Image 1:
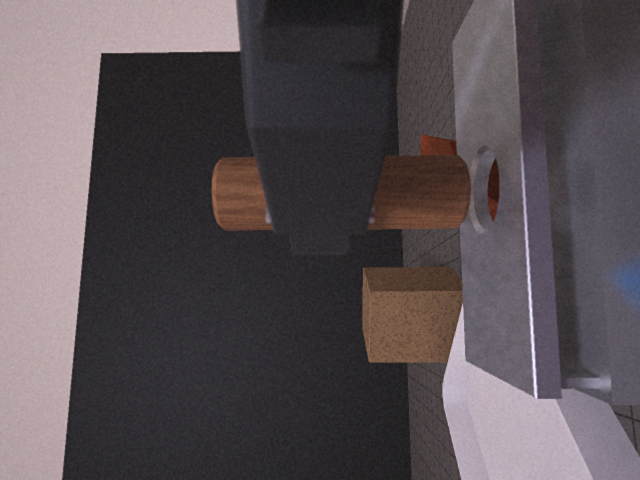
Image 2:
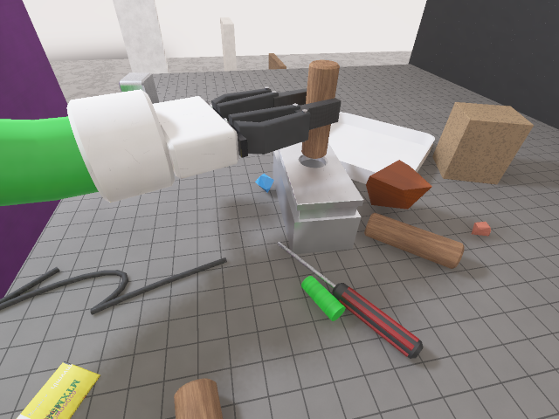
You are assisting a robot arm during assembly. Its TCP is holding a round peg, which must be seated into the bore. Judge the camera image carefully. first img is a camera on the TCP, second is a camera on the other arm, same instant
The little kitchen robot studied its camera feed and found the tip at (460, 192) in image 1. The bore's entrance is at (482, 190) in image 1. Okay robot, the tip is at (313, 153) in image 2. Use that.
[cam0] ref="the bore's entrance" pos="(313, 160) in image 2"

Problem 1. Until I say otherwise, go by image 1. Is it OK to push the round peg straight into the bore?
Yes. It's lined up and straight, so push it straight in.
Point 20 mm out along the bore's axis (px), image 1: (428, 190)
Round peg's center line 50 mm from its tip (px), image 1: (327, 193)
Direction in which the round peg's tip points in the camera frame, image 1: [1.00, -0.01, -0.02]
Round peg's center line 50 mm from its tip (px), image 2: (319, 108)
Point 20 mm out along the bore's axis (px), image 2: (315, 143)
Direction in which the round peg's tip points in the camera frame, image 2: [-0.01, 0.77, 0.64]
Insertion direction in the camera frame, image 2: [-0.01, 0.77, 0.64]
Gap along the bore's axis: 8 mm
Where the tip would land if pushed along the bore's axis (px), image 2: (313, 159)
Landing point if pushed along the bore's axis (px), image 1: (482, 191)
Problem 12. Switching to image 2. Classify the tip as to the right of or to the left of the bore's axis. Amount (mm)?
0 mm
